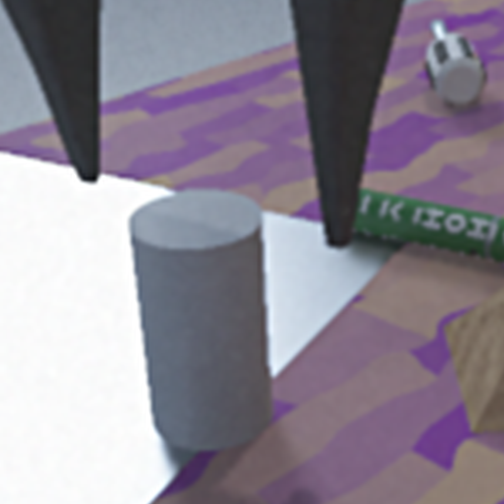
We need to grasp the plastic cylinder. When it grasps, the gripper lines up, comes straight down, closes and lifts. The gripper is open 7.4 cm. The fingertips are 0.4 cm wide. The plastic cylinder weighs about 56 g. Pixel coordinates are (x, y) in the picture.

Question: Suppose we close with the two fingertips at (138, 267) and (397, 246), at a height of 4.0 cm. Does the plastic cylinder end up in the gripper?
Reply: No.
